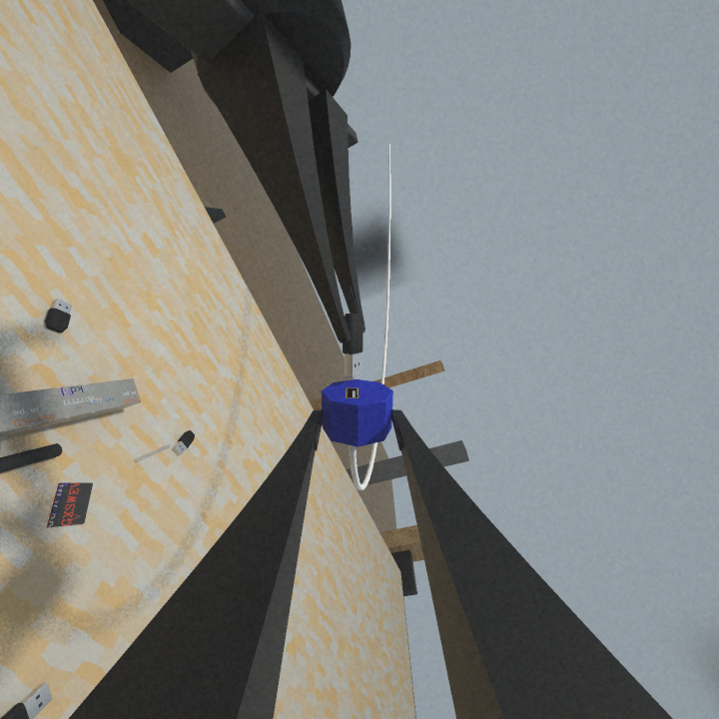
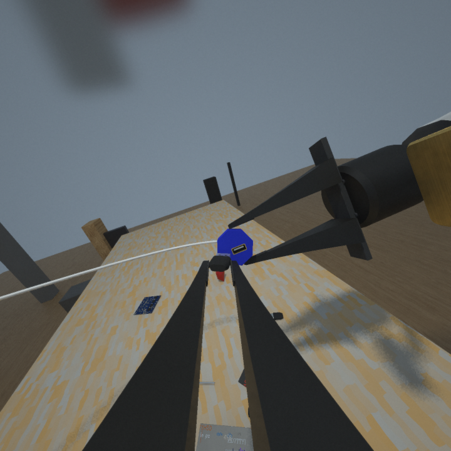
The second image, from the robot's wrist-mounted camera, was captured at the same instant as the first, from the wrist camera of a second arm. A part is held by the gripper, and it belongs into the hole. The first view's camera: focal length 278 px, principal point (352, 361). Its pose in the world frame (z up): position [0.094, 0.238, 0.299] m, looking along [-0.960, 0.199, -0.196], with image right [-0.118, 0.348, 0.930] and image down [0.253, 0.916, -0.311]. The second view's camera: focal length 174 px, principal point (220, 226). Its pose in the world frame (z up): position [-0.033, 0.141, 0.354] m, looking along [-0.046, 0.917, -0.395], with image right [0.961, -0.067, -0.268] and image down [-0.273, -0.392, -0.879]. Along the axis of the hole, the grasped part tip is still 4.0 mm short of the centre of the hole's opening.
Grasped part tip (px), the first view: (353, 375)
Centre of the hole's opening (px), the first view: (352, 392)
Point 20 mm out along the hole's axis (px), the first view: (352, 351)
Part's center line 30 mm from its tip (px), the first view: (352, 317)
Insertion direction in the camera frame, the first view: [0.00, 0.97, 0.25]
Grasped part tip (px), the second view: (223, 255)
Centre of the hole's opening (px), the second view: (239, 249)
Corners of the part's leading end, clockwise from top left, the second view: (217, 253), (230, 253), (230, 258), (217, 257)
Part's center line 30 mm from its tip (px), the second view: (218, 267)
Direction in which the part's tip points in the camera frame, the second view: [0.15, -0.11, 0.98]
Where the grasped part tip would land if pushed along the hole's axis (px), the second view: (223, 254)
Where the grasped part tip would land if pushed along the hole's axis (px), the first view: (353, 382)
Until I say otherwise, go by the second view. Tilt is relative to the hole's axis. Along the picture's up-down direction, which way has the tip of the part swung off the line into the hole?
Upward
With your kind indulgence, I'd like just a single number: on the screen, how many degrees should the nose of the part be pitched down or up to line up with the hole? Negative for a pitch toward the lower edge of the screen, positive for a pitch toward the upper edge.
-3°
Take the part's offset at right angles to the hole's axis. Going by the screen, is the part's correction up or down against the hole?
The correction is up on the screen.
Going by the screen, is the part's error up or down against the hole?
The error is down on the screen.
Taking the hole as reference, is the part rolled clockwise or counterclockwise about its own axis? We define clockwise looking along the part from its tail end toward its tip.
Clockwise
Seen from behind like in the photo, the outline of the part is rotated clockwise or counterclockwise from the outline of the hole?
clockwise
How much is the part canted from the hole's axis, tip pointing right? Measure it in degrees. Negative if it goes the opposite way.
7
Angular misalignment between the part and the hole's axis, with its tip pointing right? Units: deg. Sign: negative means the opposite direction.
7
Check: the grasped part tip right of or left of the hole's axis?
Left
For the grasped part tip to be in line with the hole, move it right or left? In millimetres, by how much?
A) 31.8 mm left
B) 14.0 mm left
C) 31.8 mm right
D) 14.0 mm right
D
